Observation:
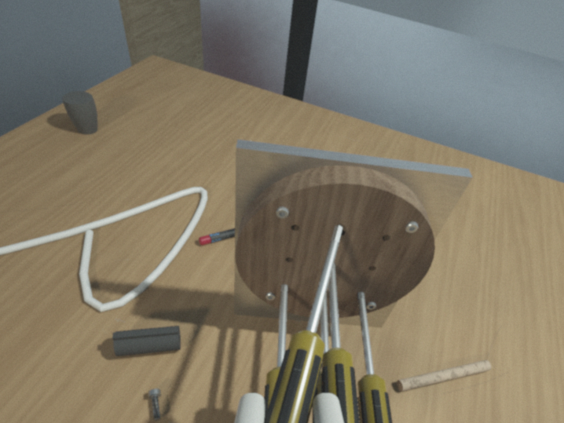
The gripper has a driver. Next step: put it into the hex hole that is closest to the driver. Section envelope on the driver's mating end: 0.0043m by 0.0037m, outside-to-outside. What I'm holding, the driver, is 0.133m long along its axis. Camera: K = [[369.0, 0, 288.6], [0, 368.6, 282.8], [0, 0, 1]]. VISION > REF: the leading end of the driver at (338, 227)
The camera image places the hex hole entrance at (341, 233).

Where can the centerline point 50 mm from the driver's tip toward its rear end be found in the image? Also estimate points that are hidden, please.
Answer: (315, 313)

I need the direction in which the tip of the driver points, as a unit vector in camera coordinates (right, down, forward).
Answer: [0.27, -0.81, 0.51]

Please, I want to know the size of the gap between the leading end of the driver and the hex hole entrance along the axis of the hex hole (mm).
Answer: 2.5 mm

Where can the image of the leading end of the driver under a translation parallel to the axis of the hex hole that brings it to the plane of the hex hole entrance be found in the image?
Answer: (338, 224)

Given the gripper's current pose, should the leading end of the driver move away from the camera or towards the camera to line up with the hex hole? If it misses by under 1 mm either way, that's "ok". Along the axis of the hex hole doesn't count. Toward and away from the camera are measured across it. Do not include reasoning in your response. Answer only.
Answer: away

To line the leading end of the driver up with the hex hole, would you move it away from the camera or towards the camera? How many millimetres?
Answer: away, 6.2 mm

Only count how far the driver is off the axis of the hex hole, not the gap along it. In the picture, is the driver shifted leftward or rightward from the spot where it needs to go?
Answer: It's shifted leftward.

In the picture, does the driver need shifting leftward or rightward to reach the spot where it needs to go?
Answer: It needs shifting rightward.

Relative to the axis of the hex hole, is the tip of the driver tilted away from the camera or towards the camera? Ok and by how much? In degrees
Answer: towards, 4 deg

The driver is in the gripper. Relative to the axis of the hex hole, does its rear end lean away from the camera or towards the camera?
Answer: away

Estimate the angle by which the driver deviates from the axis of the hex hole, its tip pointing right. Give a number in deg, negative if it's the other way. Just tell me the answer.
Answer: +15

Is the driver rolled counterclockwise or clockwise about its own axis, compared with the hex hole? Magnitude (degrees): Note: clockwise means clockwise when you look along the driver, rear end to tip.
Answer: Can't tell exactly from this view: probably between 9 deg clockwise and 30 deg counterclockwise. I'd look again from closer, or from another side.
